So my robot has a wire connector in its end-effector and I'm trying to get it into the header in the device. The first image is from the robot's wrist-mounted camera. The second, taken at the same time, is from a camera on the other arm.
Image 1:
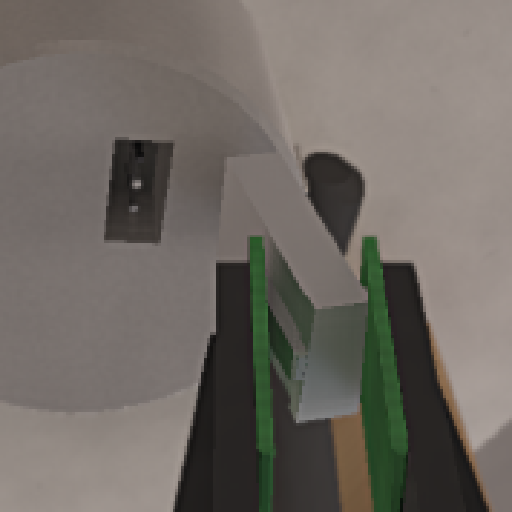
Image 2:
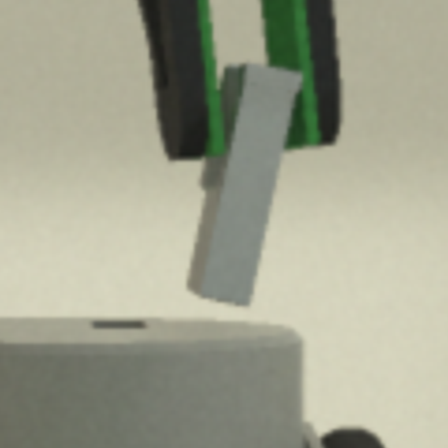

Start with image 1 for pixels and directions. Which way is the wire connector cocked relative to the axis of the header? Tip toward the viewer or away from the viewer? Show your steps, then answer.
Tip at [246, 202]
20 mm back along its center line: [315, 325]
If it were straight, that would be at [272, 323]
The difference has a component of 13.0 px away from the viewer
At about 8.46 px/mm, that's 13.0 / 8.46 = 1.5 mm
Its back end leans asin(1.5 / 20) = 4° that way, so its tip points toward the viewer
So: toward

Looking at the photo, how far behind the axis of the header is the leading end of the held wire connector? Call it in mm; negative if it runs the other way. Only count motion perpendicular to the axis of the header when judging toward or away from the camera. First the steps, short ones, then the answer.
Image 1: tip at [246, 202], header at [137, 192]
Image 2: tip at [216, 298], header at [118, 324]
Let g be the gap along the axis, d the offset away from image 1's camera, and s the offset to the right in image 1
s ≈ 10.7 mm
In image 1 it looks 2.3 mm out along the axis: 0.55 g + 0.84 d - 0.05 s = 2.3
In image 2 it looks 2.8 mm out along the axis: 1.0 g - 0.05 d + 0.02 s = 2.8
Solving: g = 2.7 mm, d = 1.6 mm
So: 1.6

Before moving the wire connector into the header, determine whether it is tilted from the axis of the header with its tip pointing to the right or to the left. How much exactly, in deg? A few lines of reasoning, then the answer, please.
Tip at [246, 202]
20 mm back along its center line: [315, 325]
If it were straight, that would be at [272, 323]
The difference has a component of 42.6 px to the right
At about 10.93 px/mm, that's 42.6 / 10.93 = 3.9 mm
Its back end leans asin(3.9 / 20) = 11° that way, so its tip points to the left
So: 11° left

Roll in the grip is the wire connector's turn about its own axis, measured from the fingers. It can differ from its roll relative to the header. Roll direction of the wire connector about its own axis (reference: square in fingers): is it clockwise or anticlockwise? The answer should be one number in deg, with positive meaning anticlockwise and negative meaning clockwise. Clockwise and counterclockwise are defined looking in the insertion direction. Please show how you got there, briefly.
Across its tip, its midline runs from [220, 205] to [271, 199]
Square in the fingers, that would run from [220, 207] to [271, 198]
So it's rolled about 5° clockwise
So: -5

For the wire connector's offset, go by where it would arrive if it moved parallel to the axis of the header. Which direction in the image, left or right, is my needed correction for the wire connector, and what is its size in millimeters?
Left, 10.7 mm

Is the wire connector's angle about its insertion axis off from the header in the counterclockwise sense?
Yes.
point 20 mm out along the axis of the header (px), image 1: [152, 310]
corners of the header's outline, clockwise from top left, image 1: [114, 138], [173, 142], [159, 244], [103, 241]
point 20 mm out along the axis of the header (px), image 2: [118, 140]
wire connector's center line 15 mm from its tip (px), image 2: [244, 164]
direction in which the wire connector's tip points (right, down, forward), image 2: [-0.21, 0.98, 0.00]
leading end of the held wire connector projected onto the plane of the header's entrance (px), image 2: [216, 323]
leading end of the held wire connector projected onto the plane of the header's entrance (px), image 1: [243, 188]

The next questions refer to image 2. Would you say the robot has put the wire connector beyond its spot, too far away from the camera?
Yes

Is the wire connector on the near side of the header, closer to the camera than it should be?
No

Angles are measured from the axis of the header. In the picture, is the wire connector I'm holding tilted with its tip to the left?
Yes

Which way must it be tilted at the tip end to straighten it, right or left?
right
